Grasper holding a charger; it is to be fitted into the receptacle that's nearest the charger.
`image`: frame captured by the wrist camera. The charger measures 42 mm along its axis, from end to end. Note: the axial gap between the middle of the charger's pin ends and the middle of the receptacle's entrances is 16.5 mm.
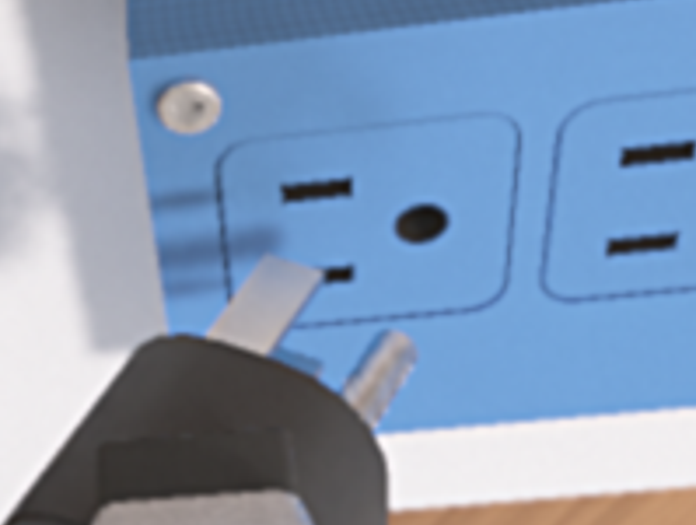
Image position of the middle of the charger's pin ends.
(343, 326)

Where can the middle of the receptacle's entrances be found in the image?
(366, 229)

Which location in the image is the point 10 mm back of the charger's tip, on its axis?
(298, 393)

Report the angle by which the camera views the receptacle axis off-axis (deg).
43

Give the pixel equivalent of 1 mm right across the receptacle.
9.4

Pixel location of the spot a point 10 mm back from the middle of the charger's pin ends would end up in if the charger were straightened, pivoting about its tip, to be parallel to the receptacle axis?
(353, 401)

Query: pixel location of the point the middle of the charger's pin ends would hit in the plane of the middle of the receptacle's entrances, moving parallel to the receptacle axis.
(328, 215)

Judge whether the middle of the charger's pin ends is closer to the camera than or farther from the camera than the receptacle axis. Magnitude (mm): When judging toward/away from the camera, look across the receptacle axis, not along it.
3.0 mm closer

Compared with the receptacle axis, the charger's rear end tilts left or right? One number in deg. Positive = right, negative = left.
-31

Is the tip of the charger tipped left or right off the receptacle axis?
Right
